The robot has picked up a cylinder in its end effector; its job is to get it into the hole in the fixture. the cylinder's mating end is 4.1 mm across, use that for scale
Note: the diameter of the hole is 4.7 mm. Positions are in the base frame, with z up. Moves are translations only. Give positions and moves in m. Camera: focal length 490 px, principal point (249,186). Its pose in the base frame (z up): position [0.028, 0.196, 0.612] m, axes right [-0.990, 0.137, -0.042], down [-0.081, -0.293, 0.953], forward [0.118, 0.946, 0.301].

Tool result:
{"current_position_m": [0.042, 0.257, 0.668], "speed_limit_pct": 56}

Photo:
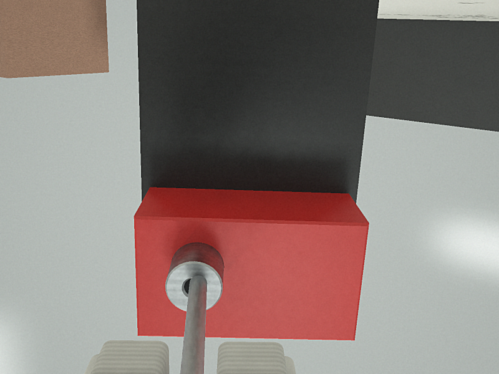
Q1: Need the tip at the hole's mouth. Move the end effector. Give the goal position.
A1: [0.043, 0.257, 0.669]

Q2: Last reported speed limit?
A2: 56%
